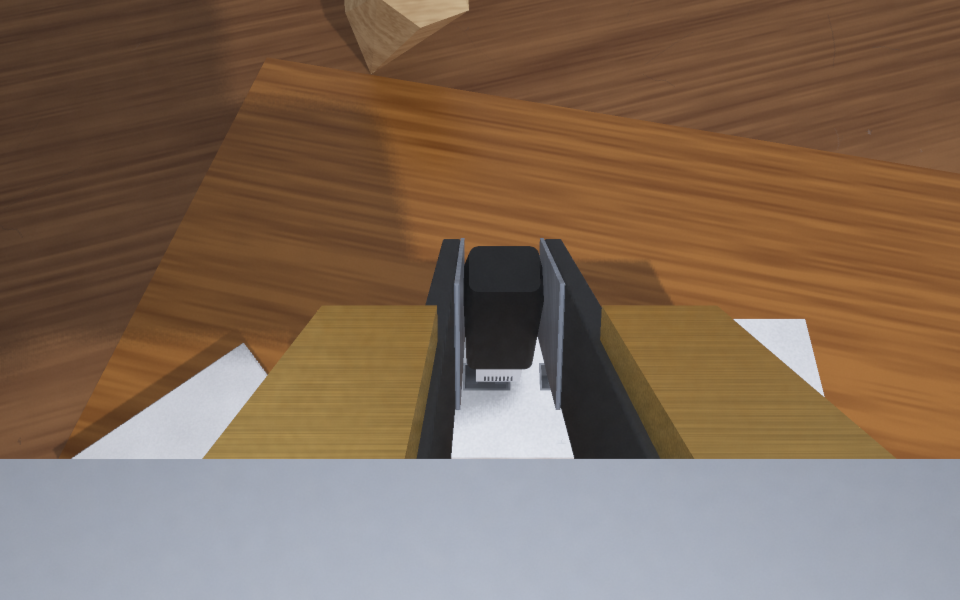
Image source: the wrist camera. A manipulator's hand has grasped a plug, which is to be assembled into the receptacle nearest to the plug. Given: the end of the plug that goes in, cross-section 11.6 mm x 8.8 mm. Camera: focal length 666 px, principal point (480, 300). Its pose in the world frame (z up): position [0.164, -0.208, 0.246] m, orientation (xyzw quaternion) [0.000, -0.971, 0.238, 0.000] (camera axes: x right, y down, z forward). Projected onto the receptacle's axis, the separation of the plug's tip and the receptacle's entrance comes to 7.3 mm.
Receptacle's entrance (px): (486, 376)
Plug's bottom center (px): (497, 370)
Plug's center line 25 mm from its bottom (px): (500, 330)
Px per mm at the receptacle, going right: 3.6
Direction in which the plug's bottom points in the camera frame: [0.00, 0.46, 0.89]
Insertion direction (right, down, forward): [0.00, 0.46, 0.89]
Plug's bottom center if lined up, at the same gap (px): (486, 366)
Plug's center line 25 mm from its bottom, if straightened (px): (500, 330)
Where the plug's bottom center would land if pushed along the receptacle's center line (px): (497, 379)
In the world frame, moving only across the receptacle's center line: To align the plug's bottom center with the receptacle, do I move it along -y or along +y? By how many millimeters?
1.0 mm -y
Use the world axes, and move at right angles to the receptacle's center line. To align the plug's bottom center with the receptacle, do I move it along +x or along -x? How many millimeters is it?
2.9 mm +x
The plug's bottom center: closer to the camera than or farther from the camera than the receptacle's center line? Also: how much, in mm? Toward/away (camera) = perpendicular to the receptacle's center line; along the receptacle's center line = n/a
0.8 mm closer
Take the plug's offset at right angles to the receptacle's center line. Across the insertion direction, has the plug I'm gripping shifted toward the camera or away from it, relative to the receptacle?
It has shifted toward the camera.
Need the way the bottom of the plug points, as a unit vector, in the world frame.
[0.00, 0.00, -1.00]
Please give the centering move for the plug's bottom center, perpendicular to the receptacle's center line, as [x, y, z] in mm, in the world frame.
[2.9, -1.0, 0.0]
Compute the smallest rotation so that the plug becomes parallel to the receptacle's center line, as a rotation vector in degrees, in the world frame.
[0, 0, 0]
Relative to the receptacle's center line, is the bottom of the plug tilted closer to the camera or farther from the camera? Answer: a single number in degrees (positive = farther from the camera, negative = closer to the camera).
0
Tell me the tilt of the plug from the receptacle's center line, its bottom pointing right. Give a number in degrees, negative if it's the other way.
0
